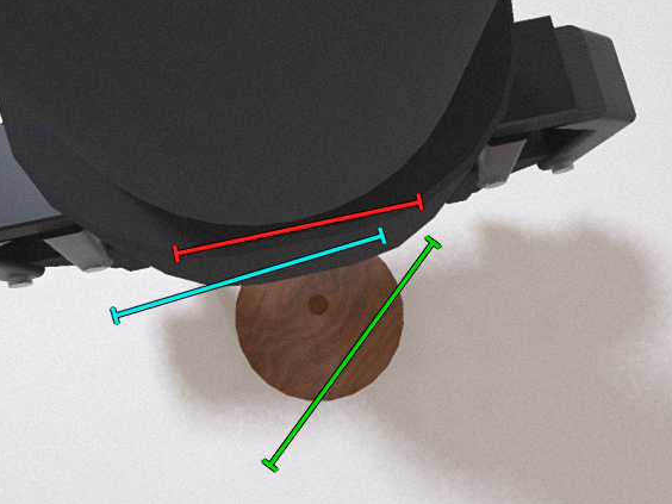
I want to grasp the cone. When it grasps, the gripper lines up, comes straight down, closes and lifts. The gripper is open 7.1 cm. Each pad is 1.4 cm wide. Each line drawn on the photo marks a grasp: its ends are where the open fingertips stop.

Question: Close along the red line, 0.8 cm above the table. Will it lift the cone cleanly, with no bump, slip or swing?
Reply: No.
